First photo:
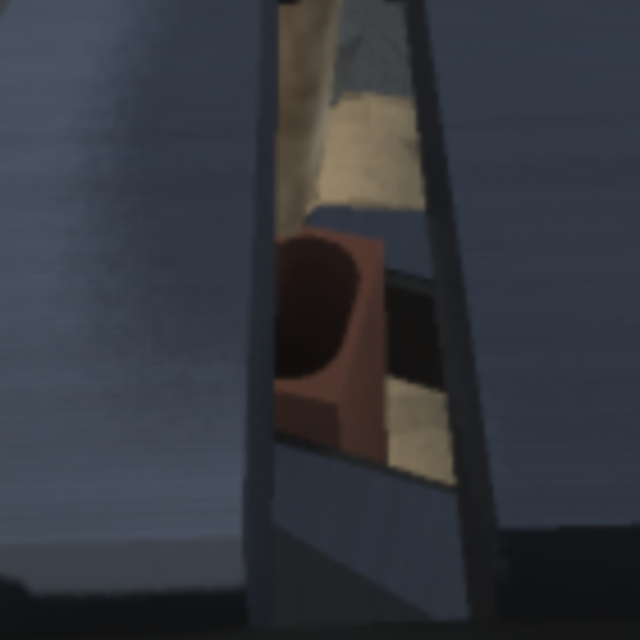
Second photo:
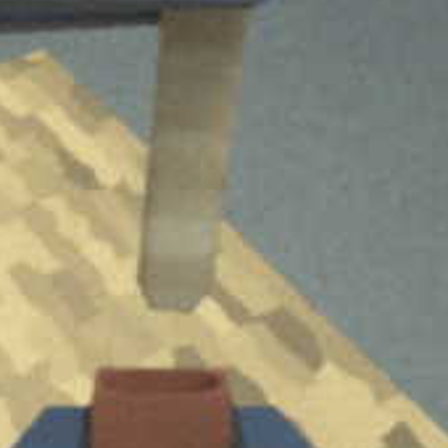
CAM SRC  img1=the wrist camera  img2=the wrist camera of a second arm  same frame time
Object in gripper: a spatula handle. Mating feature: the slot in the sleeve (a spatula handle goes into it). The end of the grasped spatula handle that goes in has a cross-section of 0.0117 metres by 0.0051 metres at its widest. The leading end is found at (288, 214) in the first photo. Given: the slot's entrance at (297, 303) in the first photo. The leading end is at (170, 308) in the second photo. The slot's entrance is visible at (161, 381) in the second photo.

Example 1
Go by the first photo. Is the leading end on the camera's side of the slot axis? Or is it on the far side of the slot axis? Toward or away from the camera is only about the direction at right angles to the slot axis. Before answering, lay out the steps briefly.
The first photo: leading end at (288, 214), slot at (297, 303)
The second photo: leading end at (170, 308), slot at (161, 381)
Let g be the gap along the axis, d the offset away from the first photo's camera, and s the offset to the right in the first photo
s ≈ -0.4 mm
In the first photo it looks 8.7 mm out along the axis: 0.65 g + 0.76 d = 8.7
In the second photo it looks 11.2 mm out along the axis: 0.95 g + 0.1 d - 0.3 s = 11.2
Solving: g = 11.5 mm, d = 1.6 mm
So: Far side

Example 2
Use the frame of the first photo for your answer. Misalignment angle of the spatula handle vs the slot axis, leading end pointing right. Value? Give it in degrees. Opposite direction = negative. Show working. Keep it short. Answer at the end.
Leading end at (288, 214)
20 mm back along its center line: (305, 58)
If it were straight, that would be at (280, 67)
The difference has a component of 25.9 px right
At about 9.78 px/mm, that's 25.9 / 9.78 = 2.6 mm
Its back end leans asin(2.6 / 20) = 7° that way, so its leading end points left
So: -7

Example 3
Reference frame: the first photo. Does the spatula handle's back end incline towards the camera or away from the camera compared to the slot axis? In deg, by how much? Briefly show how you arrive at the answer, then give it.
If it were straight, the spatula handle would be seen about 44° from end-on
It's seen about 48° from end-on
Its back end leans 48 - 44 = 4° away from the camera, so its leading end points towards the camera
So: Away, 4°
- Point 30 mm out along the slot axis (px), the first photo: (286, 90)
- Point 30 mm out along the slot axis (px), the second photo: (161, 187)
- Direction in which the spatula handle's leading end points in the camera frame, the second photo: [-0.10, 0.91, 0.40]
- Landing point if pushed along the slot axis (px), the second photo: (170, 379)
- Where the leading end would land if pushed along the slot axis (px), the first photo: (293, 291)

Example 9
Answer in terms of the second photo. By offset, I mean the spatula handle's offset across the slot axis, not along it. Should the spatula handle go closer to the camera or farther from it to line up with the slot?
Closer
